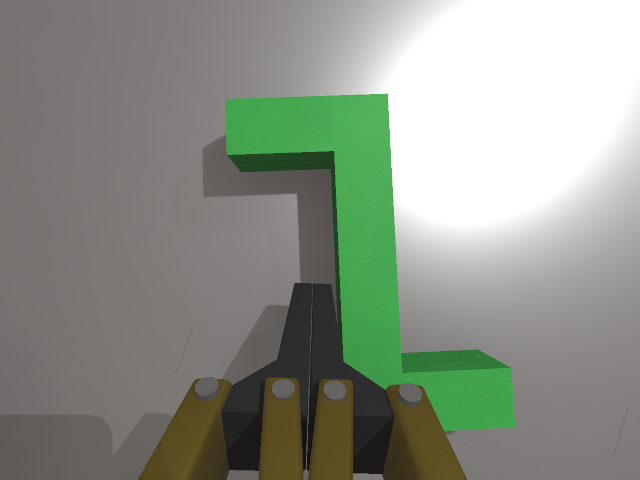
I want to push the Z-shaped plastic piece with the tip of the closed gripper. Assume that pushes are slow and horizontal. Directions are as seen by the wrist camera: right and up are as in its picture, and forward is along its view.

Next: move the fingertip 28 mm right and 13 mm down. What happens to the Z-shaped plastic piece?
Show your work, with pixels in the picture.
The push goes from (311, 309) to (400, 350).
In the picture, it goes mostly right.
The center of mass is at (362, 260).
The push's line passes below the center of mass.
Pushing right, below the center of mass, turns it counterclockwise.
Answer: It slides, and turns counterclockwise by about 20° (seen from above).

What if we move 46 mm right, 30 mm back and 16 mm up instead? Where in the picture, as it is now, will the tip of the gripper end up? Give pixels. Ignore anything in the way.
(509, 262)

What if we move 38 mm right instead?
(433, 309)

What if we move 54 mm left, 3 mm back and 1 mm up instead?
(133, 308)

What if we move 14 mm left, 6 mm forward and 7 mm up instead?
(268, 283)

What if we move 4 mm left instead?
(299, 309)
